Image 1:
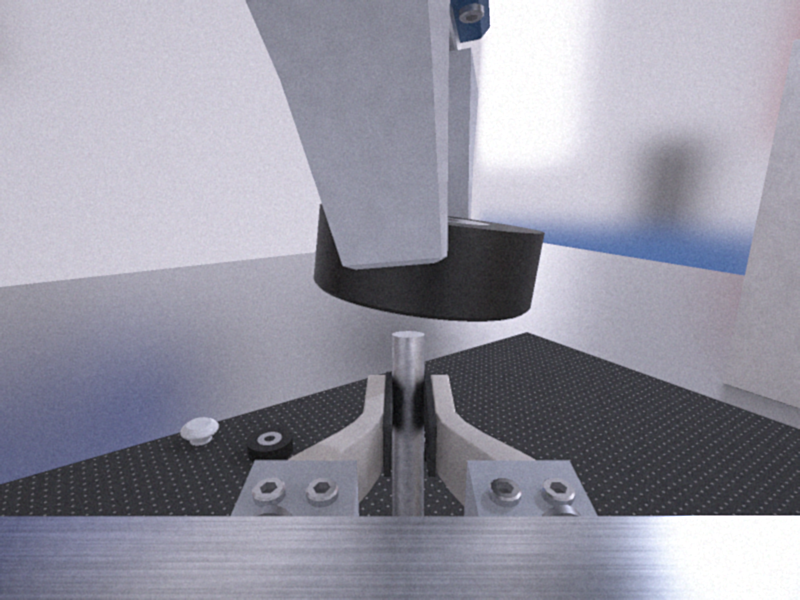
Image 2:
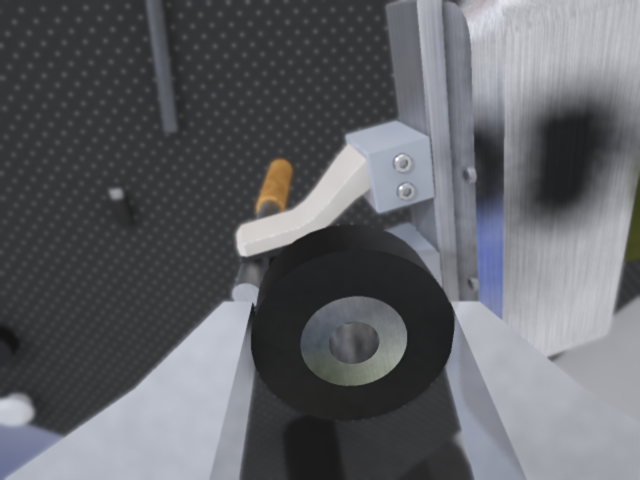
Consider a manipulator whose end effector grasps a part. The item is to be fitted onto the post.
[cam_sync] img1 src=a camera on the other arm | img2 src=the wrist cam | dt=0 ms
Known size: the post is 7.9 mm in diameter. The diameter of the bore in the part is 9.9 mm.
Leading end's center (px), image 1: (421,292)
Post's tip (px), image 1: (408,334)
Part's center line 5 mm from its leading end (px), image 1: (424,265)
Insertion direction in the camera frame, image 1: [0.00, 0.99, 0.12]
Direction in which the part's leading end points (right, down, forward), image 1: [-0.12, 0.97, 0.22]
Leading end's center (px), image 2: (345,305)
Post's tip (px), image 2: (247,295)
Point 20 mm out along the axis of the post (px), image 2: (231,352)
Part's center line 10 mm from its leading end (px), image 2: (351,331)
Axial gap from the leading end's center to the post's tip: 13.1 mm
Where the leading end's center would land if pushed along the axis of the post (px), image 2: (343,272)
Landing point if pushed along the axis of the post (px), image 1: (420,361)

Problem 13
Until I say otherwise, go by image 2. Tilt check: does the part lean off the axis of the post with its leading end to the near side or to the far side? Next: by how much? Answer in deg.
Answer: Far side, 8 degrees

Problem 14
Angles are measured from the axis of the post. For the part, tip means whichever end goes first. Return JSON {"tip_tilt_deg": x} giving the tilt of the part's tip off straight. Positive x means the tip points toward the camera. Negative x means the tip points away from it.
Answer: {"tip_tilt_deg": -8}

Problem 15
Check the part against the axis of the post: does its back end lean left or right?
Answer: Right

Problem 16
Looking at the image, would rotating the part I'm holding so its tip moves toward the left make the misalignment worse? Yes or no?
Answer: Yes

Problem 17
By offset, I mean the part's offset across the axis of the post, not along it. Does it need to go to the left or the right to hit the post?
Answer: left

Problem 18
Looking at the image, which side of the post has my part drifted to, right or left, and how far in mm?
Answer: Right, 24.0 mm

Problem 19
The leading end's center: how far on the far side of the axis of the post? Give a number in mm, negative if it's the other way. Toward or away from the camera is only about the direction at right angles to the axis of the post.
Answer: -10.5
